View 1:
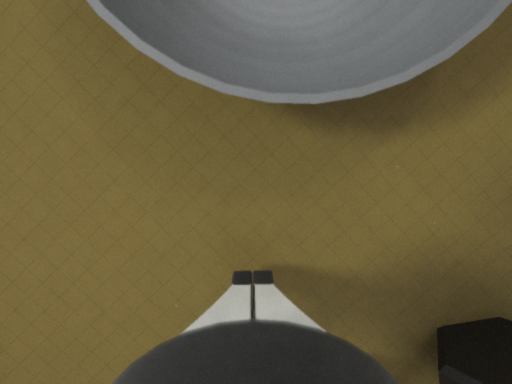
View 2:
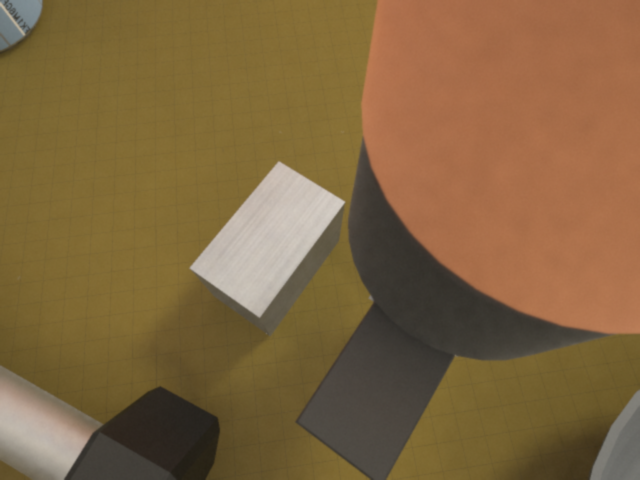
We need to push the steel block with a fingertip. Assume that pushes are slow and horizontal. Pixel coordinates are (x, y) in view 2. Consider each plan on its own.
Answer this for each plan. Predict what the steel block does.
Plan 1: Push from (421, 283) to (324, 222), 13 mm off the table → It slides, and turns counterclockwise by about 20° (seen from above).
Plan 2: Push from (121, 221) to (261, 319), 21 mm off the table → It slides, and turns counterclockwise by about 50° (seen from above).
